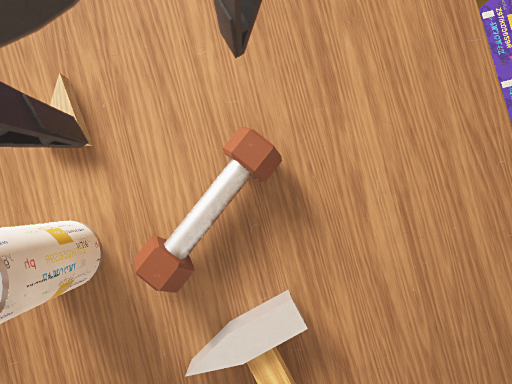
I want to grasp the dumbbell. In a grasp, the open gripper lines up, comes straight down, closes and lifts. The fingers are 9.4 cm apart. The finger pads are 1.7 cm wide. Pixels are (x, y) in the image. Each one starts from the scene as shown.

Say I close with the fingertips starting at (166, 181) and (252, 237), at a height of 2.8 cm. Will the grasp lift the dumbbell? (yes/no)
no

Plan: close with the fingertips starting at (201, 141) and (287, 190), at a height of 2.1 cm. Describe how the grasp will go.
It swings in the fingers, since they grip too far from its center of mass.
